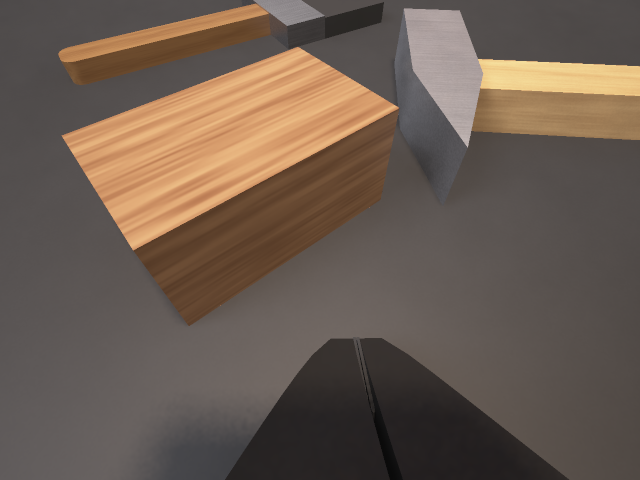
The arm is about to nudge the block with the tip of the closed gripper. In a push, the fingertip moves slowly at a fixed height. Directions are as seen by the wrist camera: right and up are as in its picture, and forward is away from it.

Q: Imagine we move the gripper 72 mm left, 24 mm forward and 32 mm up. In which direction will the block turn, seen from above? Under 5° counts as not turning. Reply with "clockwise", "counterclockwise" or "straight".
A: clockwise
